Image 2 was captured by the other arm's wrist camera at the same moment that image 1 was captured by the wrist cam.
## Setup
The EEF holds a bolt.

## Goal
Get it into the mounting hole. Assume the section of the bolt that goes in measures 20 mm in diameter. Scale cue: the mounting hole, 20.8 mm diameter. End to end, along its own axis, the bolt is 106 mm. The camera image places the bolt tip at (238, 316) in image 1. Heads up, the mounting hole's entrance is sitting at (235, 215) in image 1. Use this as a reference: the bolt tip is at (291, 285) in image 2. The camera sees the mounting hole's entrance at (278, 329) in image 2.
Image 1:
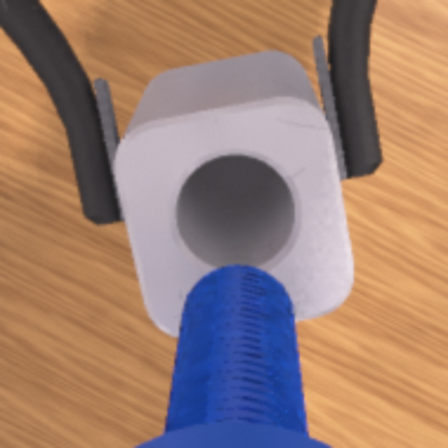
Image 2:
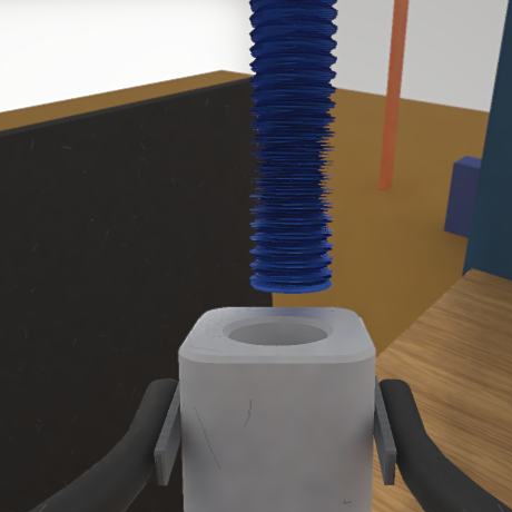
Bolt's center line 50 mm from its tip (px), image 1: (236, 435)
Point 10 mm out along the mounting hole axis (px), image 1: (235, 229)
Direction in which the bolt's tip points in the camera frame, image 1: [-0.02, -0.35, 0.94]
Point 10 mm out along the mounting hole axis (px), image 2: (278, 282)
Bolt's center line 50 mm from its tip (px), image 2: (293, 65)
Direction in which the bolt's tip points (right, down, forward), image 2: [-0.01, 0.99, 0.16]
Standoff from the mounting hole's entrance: 6.1 mm
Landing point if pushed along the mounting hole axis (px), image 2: (291, 310)
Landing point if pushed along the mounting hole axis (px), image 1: (238, 306)
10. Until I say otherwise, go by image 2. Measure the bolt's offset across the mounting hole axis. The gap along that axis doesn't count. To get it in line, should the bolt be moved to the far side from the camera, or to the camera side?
To the camera side, 16.3 mm.
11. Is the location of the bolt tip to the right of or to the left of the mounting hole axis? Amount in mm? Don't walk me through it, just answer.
Right, 2.9 mm
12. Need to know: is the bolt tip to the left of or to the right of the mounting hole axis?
Right
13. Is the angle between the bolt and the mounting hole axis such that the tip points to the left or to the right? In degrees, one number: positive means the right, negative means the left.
-1
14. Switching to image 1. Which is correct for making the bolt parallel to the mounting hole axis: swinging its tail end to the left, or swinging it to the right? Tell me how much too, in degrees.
Right, 1°
